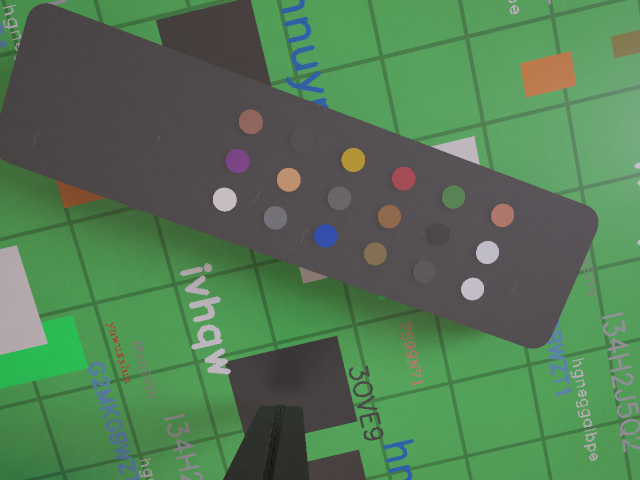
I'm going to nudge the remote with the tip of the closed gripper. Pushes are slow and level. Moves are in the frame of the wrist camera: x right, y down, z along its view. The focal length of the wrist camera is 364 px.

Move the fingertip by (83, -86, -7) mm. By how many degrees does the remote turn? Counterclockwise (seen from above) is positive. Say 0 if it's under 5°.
31

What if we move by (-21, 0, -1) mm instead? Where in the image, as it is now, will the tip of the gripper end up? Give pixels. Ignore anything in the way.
(218, 413)
